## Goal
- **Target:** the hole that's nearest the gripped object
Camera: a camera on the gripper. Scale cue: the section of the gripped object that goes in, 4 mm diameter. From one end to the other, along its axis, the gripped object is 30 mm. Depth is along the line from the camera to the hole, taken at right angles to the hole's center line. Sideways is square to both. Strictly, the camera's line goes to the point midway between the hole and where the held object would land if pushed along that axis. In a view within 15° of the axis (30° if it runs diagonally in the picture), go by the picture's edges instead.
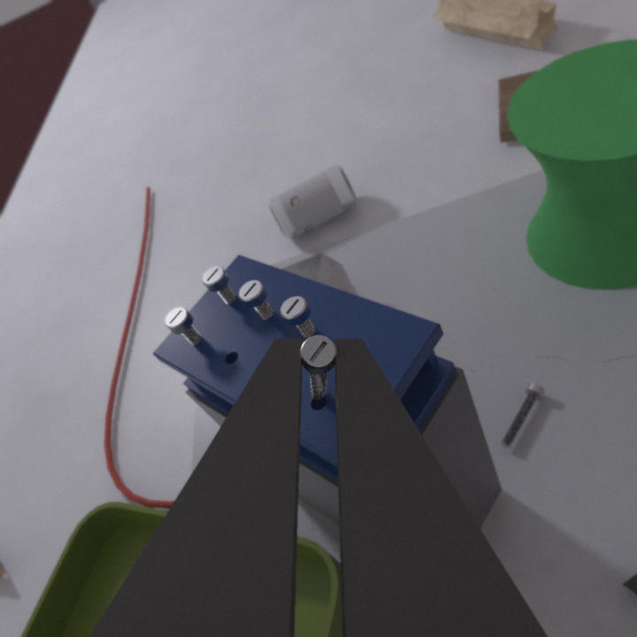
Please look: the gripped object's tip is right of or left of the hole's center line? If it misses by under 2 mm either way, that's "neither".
neither
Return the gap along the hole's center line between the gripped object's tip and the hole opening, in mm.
0.9 mm
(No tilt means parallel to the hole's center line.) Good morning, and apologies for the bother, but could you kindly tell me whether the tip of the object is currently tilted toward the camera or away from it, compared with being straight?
Away
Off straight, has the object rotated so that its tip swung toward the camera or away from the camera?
Away from the camera
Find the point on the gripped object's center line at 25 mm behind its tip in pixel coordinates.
(318, 359)
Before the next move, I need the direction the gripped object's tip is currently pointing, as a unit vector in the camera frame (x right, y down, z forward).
[0.00, 0.40, 0.92]
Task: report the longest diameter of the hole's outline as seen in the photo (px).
17 px
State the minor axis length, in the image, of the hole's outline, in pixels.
14 px
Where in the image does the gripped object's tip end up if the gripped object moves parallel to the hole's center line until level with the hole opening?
(319, 394)
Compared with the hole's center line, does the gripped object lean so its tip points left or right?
left
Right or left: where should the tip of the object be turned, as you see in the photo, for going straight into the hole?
right
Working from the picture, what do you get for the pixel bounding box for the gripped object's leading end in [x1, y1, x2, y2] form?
[310, 385, 326, 400]
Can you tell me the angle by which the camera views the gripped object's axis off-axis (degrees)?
16°
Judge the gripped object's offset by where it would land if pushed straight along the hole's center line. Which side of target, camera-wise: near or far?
Far.
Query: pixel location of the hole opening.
(318, 402)
